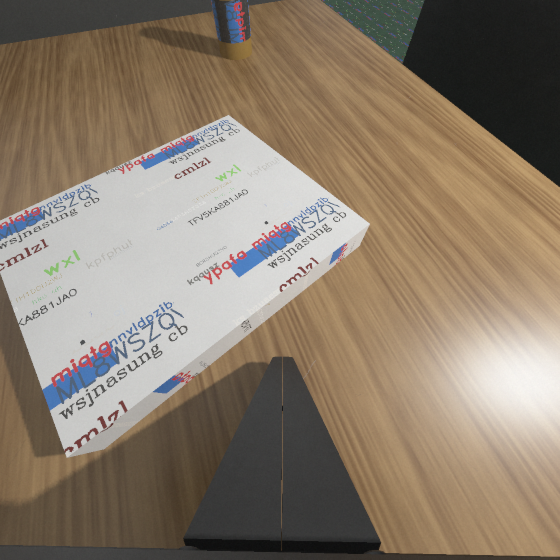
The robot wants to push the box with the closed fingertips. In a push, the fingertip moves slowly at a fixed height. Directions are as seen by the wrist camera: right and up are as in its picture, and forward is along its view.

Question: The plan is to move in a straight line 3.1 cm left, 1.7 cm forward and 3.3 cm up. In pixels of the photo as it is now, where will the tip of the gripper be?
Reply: (228, 292)

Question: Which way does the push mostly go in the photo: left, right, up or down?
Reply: up

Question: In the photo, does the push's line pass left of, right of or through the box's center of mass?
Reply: Through it

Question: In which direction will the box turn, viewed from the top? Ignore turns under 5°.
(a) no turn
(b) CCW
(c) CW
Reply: a

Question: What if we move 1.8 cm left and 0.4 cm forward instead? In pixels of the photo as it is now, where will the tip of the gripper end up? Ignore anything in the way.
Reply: (247, 357)

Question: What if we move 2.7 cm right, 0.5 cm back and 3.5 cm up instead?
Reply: (339, 290)

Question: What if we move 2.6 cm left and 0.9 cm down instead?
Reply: (231, 378)
